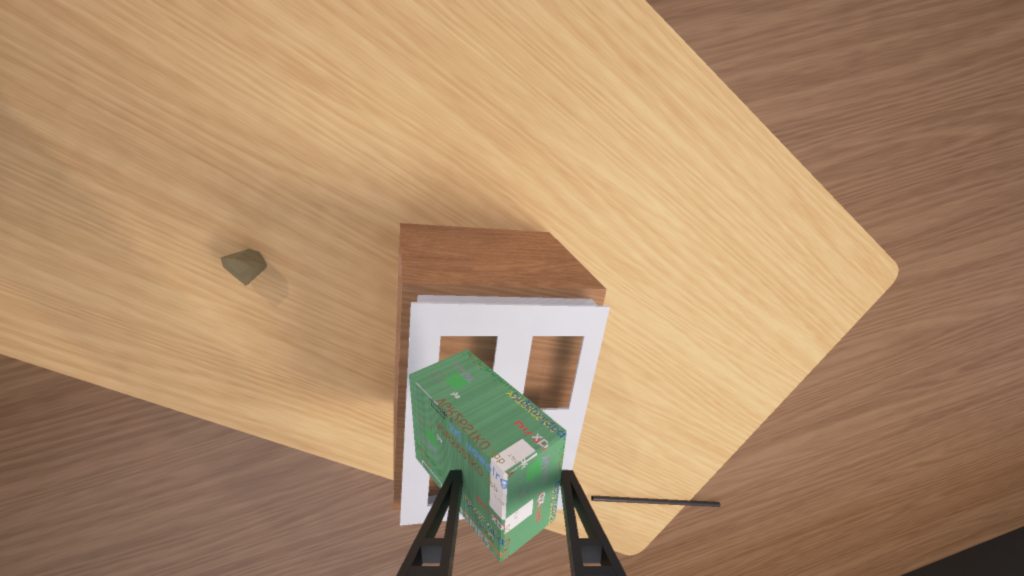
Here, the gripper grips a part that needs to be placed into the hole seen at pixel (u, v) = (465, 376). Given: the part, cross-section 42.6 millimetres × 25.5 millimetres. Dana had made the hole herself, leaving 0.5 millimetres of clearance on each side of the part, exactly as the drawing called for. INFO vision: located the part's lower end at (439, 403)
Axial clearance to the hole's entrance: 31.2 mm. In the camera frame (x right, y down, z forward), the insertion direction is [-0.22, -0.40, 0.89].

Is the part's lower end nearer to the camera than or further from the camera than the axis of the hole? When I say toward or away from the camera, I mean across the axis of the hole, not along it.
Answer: nearer
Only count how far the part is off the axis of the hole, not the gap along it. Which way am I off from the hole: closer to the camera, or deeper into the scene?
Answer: Closer to the camera.
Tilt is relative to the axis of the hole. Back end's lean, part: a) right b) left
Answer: a
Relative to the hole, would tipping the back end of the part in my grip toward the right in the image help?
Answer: No
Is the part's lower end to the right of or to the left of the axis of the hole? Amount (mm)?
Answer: left, 12.9 mm
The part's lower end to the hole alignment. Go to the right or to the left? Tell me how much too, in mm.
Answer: right, 12.9 mm
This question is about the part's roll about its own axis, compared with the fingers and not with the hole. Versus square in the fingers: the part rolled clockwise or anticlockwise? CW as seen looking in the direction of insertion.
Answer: clockwise
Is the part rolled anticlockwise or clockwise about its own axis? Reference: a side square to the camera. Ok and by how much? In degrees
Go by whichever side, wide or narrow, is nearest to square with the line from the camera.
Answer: clockwise, 29°
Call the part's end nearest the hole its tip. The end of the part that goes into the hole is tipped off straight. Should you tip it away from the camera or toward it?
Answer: away
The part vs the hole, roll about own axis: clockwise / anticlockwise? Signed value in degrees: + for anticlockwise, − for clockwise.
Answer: 7
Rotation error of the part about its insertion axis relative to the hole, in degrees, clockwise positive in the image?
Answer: -7
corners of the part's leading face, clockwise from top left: (409, 374), (464, 350), (465, 427), (416, 454)
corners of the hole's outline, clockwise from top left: (440, 336), (498, 336), (488, 412), (434, 414)
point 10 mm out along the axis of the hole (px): (468, 389)
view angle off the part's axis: 50°
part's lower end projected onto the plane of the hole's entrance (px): (434, 360)
